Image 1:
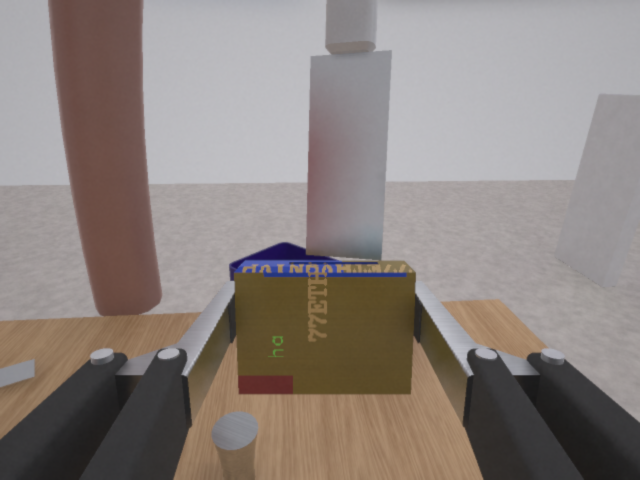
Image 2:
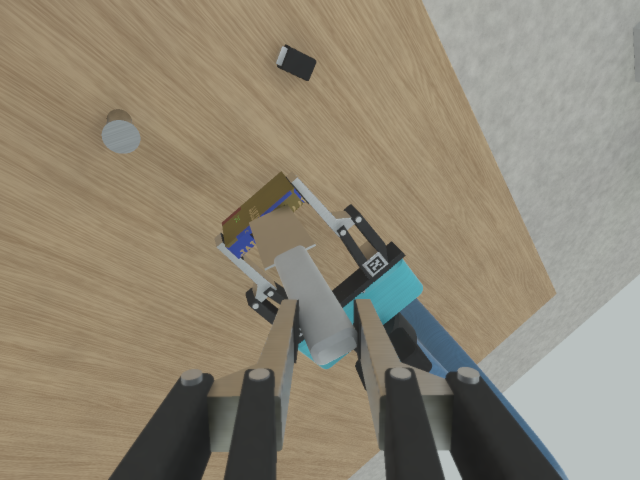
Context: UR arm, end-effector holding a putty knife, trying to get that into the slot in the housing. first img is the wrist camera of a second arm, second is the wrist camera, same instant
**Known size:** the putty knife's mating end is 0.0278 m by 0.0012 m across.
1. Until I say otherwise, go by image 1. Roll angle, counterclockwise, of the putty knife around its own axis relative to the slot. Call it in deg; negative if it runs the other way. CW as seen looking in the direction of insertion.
-17
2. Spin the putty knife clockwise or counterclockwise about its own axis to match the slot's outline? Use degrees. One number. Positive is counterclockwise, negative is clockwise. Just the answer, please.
+17
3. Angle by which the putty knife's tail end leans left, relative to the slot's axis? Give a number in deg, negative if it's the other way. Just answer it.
-2
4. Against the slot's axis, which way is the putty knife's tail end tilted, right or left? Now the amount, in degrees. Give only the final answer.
Right, 2°
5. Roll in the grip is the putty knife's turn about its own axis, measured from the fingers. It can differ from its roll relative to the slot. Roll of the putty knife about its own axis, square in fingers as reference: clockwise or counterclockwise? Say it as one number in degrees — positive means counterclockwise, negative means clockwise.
+21
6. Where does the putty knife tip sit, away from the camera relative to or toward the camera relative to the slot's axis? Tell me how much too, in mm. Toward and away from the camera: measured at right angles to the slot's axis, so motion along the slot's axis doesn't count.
Away, 5.4 mm
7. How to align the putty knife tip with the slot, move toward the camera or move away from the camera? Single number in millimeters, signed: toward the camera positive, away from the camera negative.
+5.4
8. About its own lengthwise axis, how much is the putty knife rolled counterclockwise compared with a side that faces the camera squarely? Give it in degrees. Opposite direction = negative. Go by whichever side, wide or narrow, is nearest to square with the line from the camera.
-13
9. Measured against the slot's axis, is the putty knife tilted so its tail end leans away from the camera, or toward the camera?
Away
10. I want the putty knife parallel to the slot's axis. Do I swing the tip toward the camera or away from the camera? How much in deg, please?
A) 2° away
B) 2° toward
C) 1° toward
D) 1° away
A
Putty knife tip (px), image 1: [342, 257]
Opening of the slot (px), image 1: [333, 263]
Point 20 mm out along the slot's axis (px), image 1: [333, 205]
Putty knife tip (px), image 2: [268, 213]
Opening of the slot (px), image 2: [269, 221]
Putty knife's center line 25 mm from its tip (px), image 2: [274, 226]
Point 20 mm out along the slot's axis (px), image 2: [274, 233]
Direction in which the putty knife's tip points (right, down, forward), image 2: [-0.28, -0.37, 0.89]
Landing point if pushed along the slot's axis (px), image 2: [268, 213]
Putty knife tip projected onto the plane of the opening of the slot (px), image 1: [342, 259]
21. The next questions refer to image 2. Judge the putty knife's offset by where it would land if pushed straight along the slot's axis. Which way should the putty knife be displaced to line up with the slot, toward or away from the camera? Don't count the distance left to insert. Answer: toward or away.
away
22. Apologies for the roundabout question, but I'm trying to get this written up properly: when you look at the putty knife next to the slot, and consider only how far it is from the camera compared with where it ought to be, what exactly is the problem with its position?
It's too close to the camera
